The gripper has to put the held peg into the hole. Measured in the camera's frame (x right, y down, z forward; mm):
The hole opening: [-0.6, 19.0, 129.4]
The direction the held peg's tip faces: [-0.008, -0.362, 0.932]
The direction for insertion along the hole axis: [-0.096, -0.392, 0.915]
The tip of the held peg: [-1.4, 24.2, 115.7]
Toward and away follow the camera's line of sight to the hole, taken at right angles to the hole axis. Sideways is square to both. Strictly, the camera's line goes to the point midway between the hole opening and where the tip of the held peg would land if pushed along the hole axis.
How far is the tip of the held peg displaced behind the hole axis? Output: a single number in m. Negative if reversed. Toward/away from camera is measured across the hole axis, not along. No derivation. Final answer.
-0.0009
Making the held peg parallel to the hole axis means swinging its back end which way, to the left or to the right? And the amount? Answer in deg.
5 deg right
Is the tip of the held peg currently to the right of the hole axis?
no
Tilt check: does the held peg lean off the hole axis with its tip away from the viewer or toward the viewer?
away
